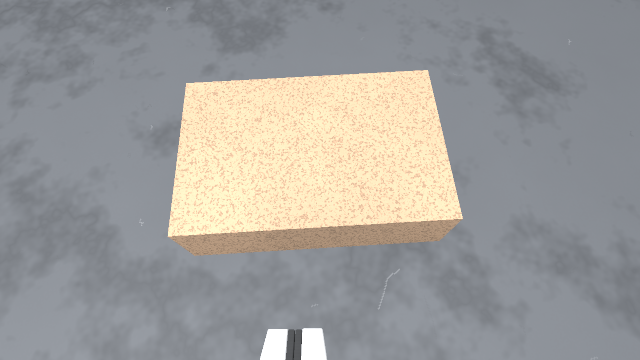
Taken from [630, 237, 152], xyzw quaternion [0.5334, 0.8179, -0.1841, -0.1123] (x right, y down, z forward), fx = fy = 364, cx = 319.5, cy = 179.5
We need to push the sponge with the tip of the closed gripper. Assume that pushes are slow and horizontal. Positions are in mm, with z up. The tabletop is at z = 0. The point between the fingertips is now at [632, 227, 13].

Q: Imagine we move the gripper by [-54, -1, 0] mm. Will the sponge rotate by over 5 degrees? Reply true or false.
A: true

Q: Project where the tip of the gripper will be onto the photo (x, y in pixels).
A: [350, 207]

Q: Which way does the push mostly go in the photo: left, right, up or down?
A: up
